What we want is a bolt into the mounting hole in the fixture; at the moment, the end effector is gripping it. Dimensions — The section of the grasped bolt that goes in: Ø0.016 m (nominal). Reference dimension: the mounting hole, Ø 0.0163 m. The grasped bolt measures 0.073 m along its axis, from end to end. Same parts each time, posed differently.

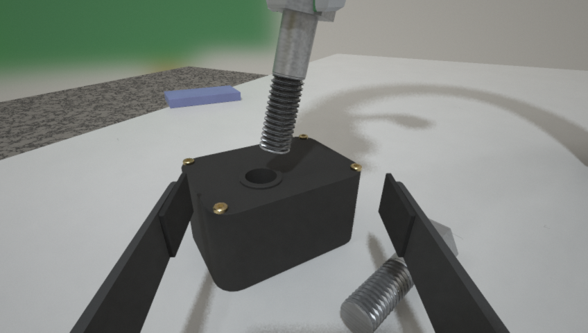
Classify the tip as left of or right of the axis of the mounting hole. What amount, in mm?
right, 7 mm

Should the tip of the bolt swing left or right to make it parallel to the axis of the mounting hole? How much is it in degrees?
right, 11 deg

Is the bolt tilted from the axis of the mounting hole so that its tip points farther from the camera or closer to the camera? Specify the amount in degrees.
closer, 4 deg
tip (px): (274, 148)
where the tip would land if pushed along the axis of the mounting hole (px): (274, 172)

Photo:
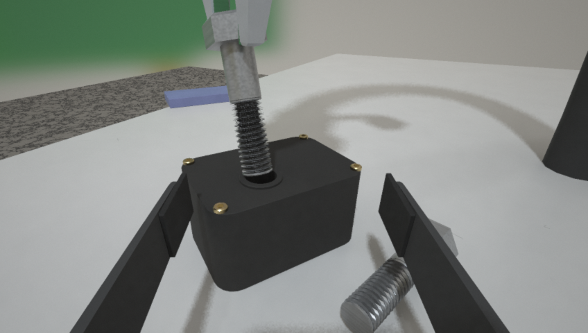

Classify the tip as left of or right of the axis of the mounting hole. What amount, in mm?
left, 2 mm

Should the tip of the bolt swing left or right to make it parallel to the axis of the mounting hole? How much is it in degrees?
left, 7 deg

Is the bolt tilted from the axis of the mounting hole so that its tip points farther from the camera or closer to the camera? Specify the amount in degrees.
closer, 16 deg
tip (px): (257, 172)
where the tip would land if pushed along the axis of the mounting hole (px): (257, 176)

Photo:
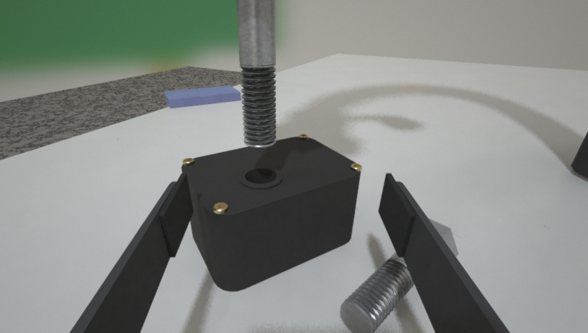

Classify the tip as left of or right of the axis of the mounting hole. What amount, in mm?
0 mm

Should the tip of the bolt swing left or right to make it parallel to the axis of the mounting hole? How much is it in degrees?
0 deg

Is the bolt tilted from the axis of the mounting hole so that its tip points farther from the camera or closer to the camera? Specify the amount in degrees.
0 deg
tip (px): (260, 142)
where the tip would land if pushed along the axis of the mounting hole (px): (261, 175)

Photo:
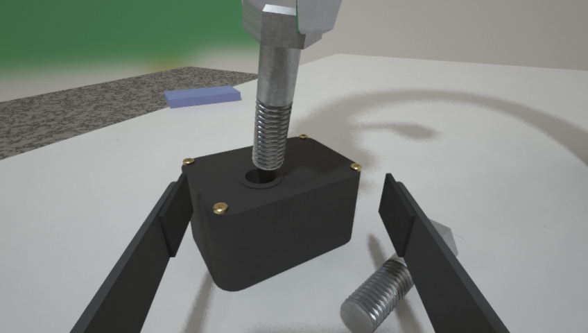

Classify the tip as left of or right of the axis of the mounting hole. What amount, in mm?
right, 4 mm

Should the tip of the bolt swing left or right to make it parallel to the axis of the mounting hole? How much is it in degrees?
right, 5 deg

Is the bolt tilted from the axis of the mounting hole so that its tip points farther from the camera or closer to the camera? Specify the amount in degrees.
farther, 15 deg
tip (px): (267, 160)
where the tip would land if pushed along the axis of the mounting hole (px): (267, 175)

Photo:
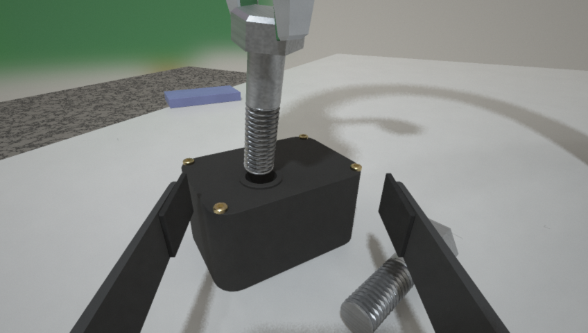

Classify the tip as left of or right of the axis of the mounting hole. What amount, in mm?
left, 1 mm

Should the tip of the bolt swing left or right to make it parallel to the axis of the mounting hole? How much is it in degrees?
right, 5 deg

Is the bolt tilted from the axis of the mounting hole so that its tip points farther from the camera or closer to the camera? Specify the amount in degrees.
farther, 11 deg
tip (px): (258, 166)
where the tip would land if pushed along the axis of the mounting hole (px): (258, 171)

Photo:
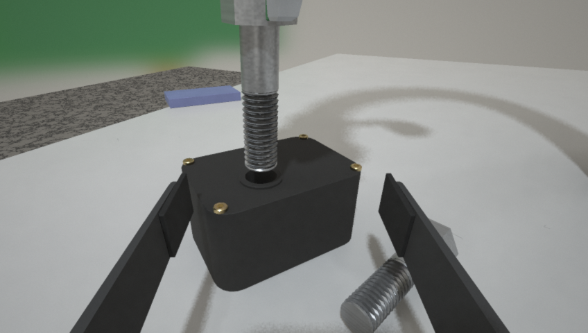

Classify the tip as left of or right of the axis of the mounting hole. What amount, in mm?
0 mm

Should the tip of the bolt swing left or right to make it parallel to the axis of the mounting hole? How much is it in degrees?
right, 1 deg

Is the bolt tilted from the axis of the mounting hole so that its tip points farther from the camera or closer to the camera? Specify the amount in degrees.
farther, 2 deg
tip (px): (261, 164)
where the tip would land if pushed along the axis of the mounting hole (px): (261, 181)

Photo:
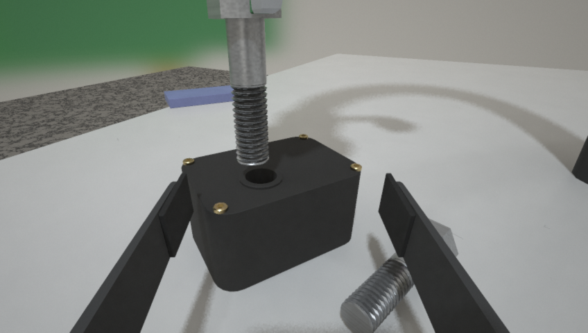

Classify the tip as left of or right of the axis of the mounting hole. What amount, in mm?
left, 4 mm

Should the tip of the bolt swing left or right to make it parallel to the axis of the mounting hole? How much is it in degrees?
left, 1 deg

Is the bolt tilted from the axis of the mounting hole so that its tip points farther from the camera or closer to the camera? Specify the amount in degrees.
closer, 2 deg
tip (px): (253, 159)
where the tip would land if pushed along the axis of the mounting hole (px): (253, 179)

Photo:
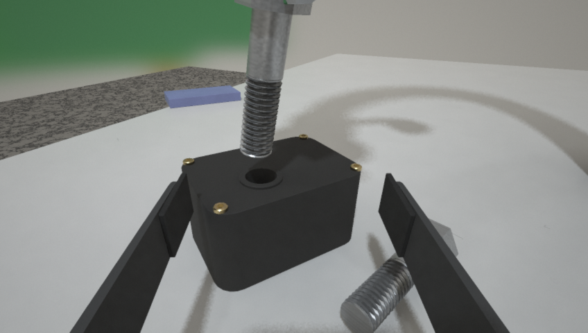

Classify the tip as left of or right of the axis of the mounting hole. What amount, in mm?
left, 2 mm

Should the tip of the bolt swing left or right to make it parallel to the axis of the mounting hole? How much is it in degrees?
right, 8 deg

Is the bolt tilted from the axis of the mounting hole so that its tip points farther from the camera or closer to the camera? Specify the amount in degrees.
farther, 5 deg
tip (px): (255, 150)
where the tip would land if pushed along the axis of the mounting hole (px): (256, 178)
